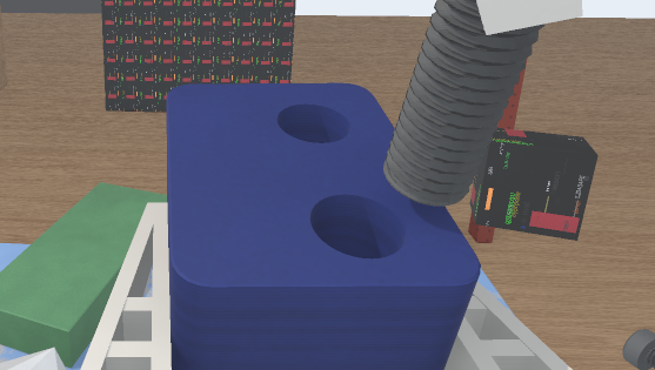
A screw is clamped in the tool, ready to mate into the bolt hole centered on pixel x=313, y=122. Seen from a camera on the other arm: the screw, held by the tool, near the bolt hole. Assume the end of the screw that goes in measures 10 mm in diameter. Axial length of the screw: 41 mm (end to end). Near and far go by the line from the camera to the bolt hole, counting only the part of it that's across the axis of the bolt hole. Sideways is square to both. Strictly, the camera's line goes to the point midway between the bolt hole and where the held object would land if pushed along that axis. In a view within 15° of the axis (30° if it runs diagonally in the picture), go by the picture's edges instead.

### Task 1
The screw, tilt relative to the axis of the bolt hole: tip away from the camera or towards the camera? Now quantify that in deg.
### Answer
5.5° away
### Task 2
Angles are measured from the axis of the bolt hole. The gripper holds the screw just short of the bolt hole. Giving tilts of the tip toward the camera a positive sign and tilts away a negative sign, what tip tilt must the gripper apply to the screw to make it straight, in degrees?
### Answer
+5.5°
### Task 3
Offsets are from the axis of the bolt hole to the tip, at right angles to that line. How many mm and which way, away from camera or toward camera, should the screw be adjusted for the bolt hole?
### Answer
13 mm away from the camera.
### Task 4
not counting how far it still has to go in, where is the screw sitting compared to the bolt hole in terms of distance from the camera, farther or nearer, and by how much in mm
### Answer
nearer, 13 mm
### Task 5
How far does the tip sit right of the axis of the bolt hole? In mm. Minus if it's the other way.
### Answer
+15
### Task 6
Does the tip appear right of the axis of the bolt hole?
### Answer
yes
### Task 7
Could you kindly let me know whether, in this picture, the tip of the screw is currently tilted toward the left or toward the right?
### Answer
The tip is tilted toward the left.
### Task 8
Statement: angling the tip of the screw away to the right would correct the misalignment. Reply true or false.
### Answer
true
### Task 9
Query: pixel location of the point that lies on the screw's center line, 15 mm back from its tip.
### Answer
(462, 77)
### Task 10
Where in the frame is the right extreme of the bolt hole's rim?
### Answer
(350, 130)
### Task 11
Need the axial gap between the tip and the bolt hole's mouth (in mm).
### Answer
3
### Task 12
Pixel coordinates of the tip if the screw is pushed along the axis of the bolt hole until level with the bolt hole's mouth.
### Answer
(418, 198)
